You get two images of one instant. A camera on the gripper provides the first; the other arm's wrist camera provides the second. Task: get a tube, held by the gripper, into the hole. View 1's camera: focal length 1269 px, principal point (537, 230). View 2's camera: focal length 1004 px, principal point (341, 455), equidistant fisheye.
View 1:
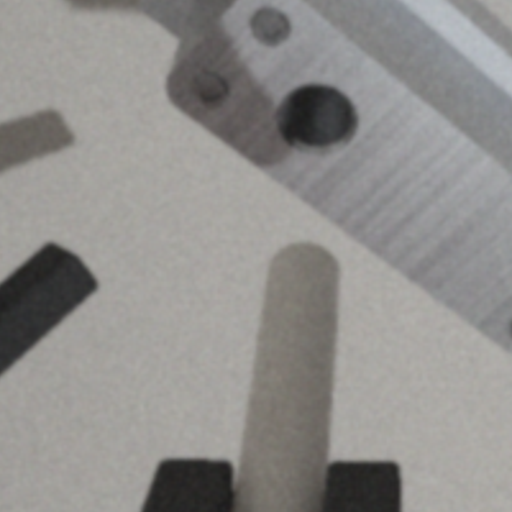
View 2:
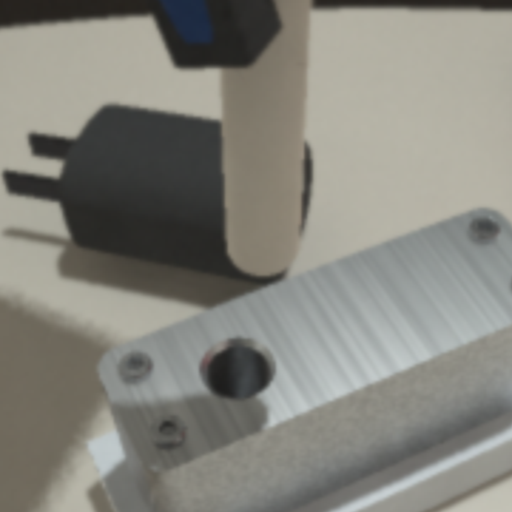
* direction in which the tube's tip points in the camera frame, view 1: [-0.08, -0.58, 0.81]
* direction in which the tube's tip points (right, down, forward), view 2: [-0.06, 0.49, 0.87]
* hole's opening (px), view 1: (317, 120)
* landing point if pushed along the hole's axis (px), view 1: (317, 154)
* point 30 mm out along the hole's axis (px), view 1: (303, 238)
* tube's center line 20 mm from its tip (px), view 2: (263, 133)
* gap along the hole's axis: 0.0284 m
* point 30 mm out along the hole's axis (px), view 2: (222, 229)
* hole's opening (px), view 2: (237, 368)
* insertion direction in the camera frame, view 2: [-0.02, 0.51, 0.86]

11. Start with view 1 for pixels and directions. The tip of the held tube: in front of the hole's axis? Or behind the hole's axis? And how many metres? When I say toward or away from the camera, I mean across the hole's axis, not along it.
0.0055 m behind
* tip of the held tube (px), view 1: (304, 268)
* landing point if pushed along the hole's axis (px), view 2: (271, 379)

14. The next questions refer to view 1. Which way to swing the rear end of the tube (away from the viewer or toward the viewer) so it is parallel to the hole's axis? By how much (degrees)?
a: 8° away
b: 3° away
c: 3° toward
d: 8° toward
c

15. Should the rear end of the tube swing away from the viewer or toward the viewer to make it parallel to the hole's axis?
toward
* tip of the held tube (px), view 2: (263, 250)
